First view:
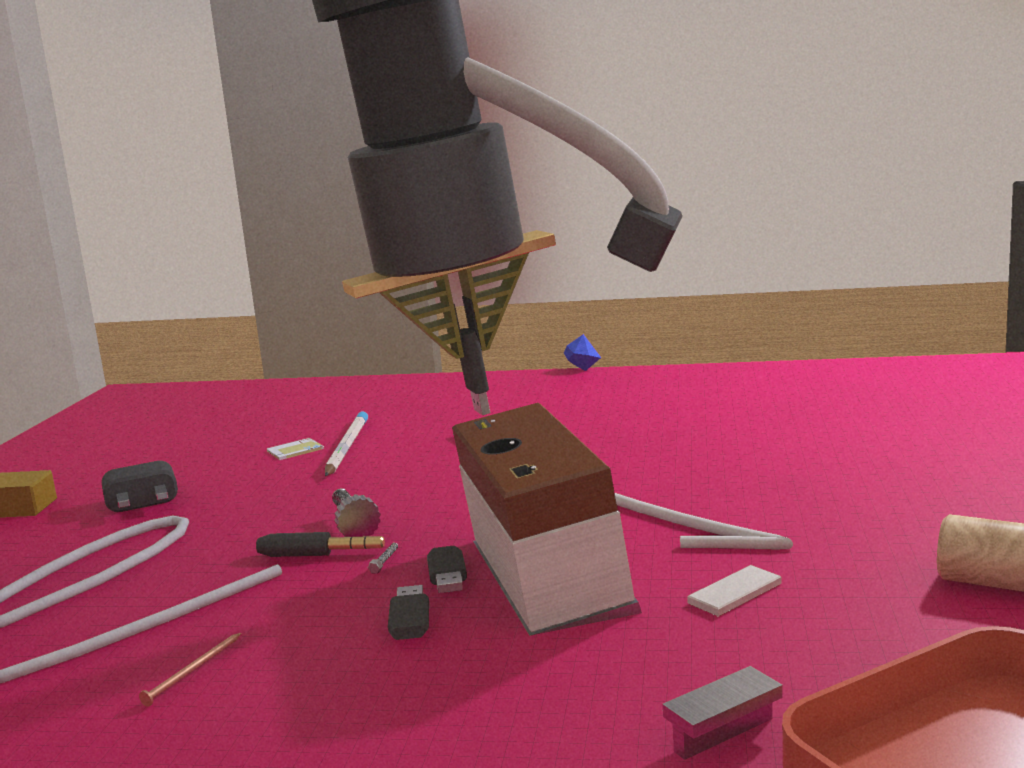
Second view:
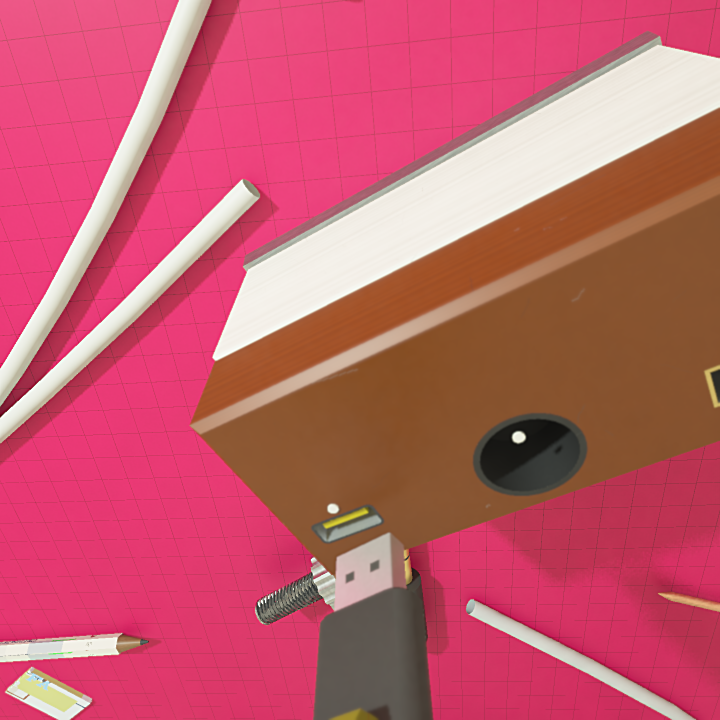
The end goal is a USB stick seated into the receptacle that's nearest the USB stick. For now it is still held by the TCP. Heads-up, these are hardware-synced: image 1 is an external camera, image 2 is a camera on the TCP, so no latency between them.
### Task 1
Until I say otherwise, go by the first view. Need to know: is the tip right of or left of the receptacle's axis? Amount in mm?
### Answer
1 mm right
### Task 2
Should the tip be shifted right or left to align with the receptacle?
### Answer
Left
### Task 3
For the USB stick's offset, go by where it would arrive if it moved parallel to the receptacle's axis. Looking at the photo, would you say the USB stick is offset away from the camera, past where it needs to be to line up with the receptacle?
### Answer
No
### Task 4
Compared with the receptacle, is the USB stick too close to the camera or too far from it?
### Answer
Too close
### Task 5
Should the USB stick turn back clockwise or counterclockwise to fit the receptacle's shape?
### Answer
clockwise
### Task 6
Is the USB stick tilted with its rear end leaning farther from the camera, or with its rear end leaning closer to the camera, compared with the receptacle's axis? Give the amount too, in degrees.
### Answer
0°
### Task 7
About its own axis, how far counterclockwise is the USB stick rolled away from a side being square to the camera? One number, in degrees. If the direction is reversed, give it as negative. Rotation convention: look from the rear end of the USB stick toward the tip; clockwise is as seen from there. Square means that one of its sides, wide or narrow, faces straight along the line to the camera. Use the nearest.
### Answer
17
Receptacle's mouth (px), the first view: (482, 424)
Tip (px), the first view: (482, 411)
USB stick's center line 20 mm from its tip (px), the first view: (474, 374)
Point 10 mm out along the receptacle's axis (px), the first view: (478, 405)
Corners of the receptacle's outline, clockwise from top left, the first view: (474, 422), (484, 419), (490, 426), (480, 429)
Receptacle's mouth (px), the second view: (347, 524)
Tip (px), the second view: (369, 550)
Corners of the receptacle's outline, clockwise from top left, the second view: (312, 527), (369, 505), (382, 521), (326, 542)
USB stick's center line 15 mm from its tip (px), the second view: (370, 629)
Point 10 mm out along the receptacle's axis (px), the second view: (345, 568)
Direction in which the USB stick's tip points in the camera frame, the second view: [0.01, -0.56, 0.83]
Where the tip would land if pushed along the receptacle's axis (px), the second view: (369, 515)
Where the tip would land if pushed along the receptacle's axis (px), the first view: (485, 426)
